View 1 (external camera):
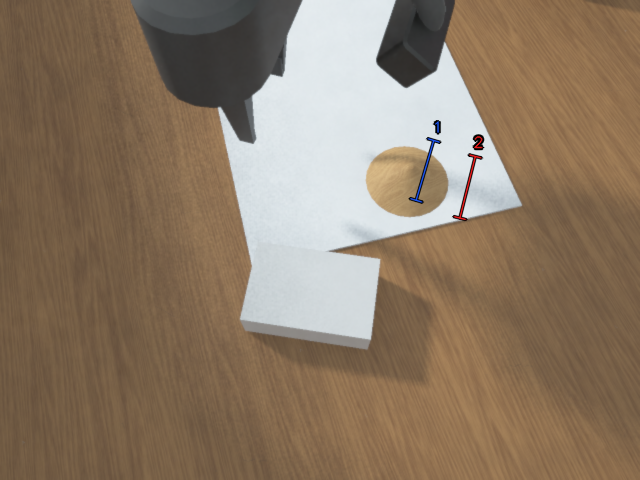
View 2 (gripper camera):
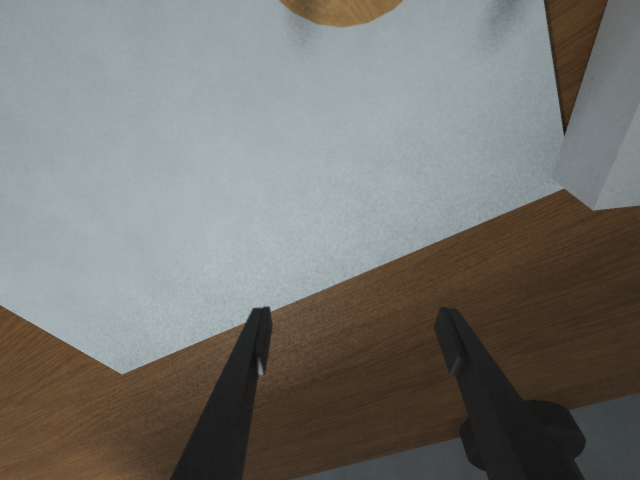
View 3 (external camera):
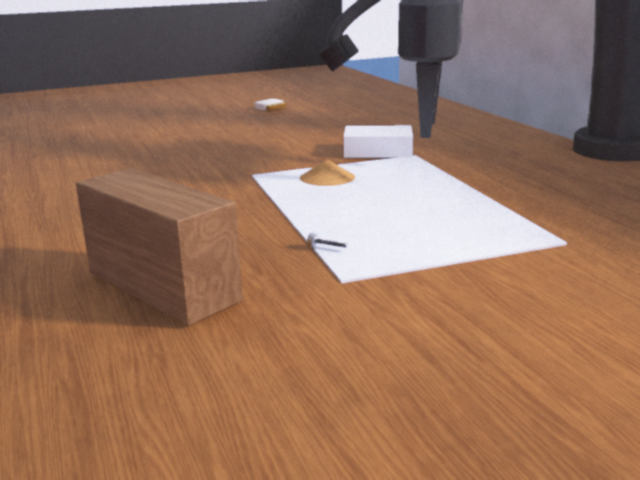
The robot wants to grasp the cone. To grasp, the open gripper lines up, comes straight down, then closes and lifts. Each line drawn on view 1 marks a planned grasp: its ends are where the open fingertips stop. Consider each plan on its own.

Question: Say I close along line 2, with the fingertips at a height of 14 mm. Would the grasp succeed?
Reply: No.

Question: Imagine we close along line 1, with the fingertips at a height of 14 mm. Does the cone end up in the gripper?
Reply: No

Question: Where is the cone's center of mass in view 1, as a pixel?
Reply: (408, 176)
